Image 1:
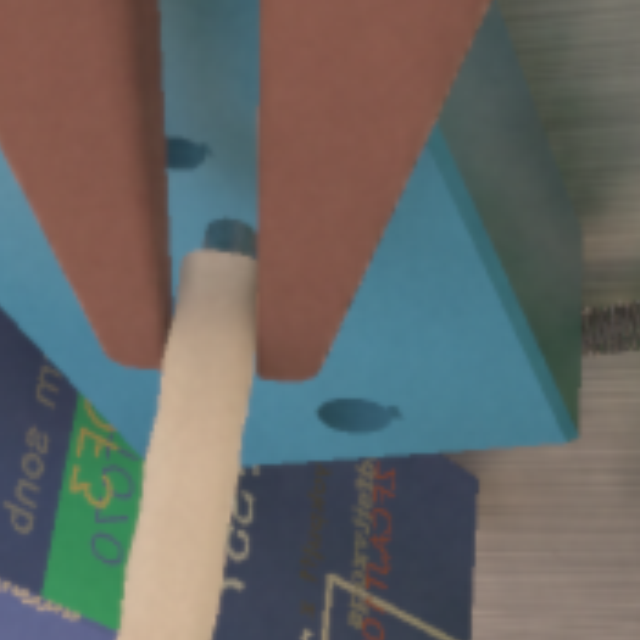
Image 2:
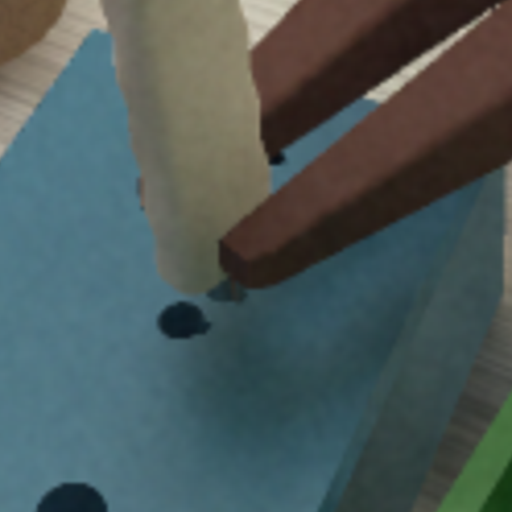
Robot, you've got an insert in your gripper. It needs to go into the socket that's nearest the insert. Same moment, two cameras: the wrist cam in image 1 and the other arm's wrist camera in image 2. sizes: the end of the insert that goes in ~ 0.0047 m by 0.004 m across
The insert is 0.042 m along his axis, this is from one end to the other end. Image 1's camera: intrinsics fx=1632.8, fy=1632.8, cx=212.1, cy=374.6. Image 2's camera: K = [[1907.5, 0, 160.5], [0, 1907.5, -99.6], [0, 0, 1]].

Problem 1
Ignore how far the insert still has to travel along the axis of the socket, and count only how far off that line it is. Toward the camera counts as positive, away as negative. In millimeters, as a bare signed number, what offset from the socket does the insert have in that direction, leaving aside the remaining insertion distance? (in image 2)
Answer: 3.4
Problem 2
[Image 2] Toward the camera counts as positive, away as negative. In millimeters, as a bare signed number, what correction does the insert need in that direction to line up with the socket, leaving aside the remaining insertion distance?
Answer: -3.4
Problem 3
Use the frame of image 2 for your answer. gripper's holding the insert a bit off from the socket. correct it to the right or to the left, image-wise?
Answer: to the left
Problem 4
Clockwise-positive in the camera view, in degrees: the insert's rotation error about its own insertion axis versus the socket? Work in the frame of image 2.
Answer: 26°
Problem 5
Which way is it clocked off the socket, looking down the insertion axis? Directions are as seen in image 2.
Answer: Clockwise
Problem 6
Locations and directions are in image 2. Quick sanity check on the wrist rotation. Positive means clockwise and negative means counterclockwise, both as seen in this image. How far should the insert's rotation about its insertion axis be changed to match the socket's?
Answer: -26°
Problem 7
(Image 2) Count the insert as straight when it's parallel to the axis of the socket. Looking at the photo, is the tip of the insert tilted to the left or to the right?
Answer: To the right.
